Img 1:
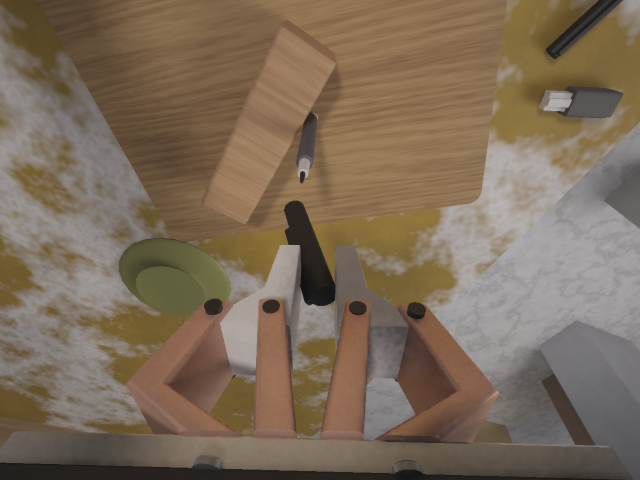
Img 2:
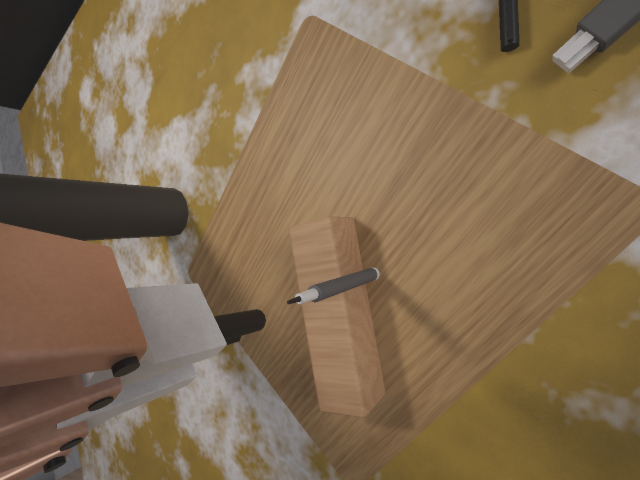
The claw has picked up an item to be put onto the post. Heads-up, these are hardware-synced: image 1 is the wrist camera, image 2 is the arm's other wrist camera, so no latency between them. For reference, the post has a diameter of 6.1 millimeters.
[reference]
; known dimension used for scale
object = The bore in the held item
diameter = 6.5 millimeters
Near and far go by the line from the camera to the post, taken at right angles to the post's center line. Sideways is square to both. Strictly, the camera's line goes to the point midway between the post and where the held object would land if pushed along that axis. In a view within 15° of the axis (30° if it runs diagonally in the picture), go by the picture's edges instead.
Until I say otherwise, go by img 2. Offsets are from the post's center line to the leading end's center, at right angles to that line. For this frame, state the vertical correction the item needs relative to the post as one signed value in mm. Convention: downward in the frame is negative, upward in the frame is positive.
+3 mm
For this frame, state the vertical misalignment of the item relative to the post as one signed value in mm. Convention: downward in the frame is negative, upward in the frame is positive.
-3 mm
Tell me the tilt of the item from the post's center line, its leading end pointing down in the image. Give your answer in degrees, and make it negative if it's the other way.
4.0
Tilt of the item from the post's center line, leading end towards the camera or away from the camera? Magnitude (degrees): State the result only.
15.4° away
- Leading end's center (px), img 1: [294, 209]
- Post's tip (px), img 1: [301, 181]
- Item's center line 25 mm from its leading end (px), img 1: [306, 243]
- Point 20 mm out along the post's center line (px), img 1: [298, 202]
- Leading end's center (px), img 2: [256, 320]
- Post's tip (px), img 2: [288, 302]
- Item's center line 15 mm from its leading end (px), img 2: [236, 324]
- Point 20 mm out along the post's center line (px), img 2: [259, 312]
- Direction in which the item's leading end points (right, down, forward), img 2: [0.35, 0.11, 0.93]
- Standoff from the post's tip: 22 mm
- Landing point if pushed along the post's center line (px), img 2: [288, 308]
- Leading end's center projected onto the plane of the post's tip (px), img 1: [298, 185]
